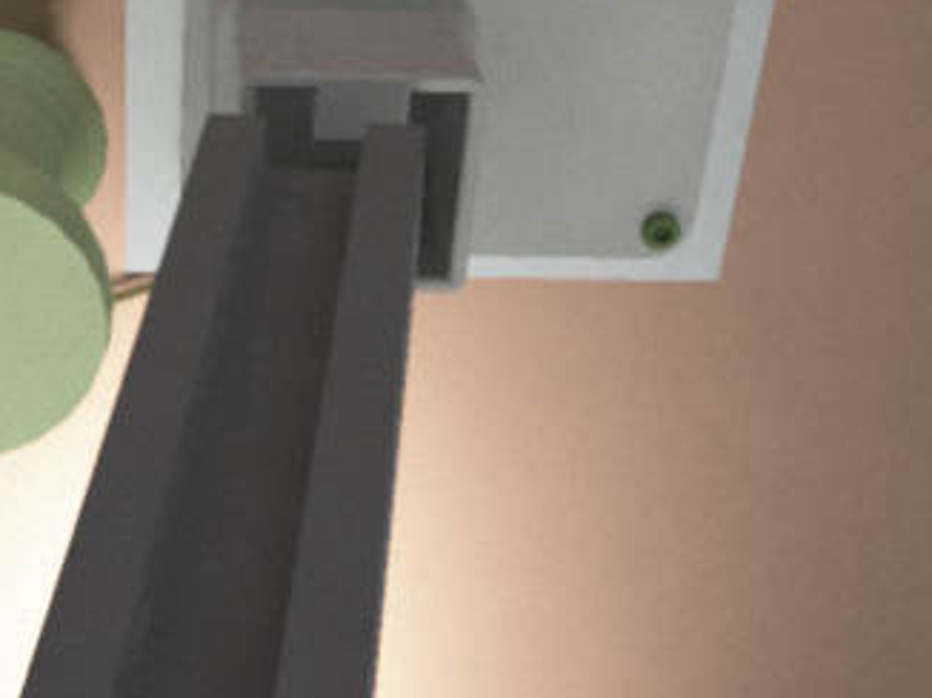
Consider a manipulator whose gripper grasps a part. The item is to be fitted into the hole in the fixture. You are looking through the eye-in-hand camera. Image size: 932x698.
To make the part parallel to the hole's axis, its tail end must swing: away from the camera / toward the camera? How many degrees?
2° toward

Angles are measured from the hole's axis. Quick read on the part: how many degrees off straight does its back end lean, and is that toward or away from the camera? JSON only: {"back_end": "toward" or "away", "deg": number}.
{"back_end": "away", "deg": 2}

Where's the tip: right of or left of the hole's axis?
left

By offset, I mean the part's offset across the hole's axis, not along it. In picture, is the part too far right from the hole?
No

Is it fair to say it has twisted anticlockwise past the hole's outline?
Yes

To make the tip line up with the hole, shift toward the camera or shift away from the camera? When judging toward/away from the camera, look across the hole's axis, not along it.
away

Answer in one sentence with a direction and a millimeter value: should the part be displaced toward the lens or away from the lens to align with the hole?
It should be displaced 1.6 mm away from the lens.
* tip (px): [313, 210]
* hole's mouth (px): [356, 188]
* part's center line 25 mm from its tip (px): [290, 329]
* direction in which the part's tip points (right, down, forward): [0.16, -0.55, 0.82]
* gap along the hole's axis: 6.8 mm
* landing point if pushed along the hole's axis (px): [309, 184]
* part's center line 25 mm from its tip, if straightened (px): [330, 318]
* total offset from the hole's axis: 5.7 mm
